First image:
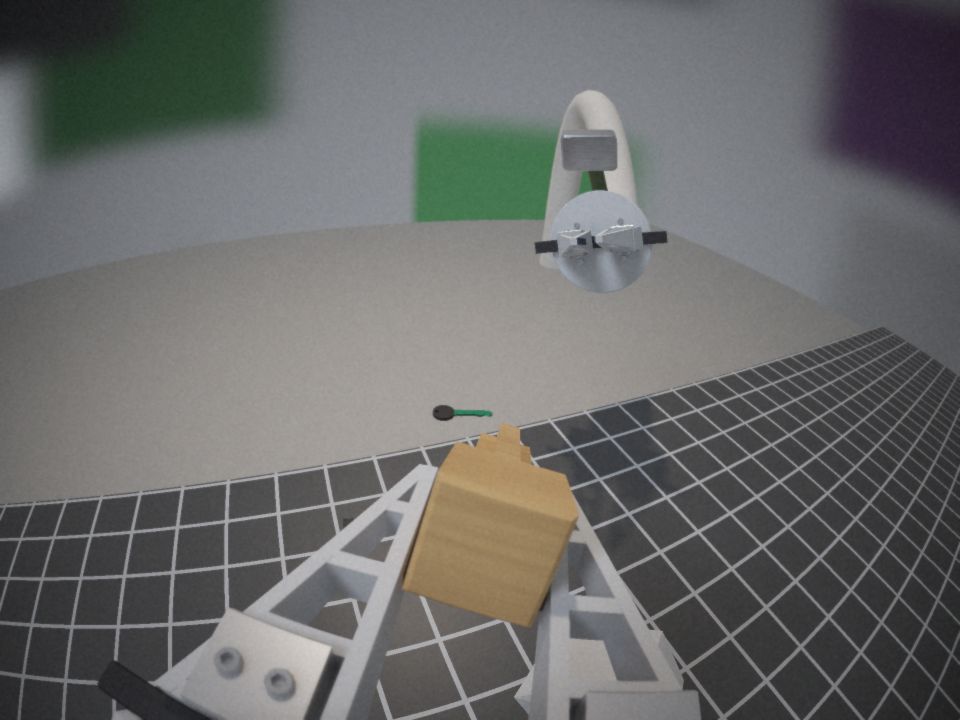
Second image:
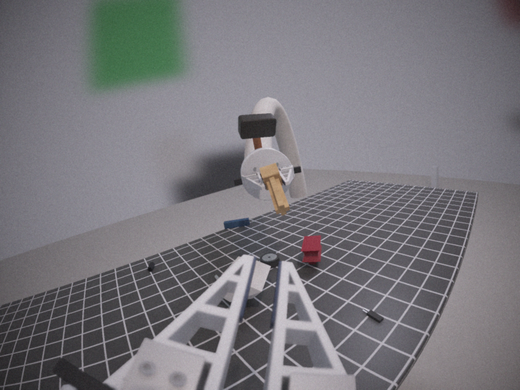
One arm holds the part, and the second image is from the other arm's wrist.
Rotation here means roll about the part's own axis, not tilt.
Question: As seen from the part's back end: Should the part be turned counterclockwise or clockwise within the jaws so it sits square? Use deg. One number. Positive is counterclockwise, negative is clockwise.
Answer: 8
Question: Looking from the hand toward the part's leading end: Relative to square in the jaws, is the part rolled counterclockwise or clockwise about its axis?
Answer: clockwise
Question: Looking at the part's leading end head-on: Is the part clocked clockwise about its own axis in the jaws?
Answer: no
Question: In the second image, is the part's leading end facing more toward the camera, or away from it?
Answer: toward
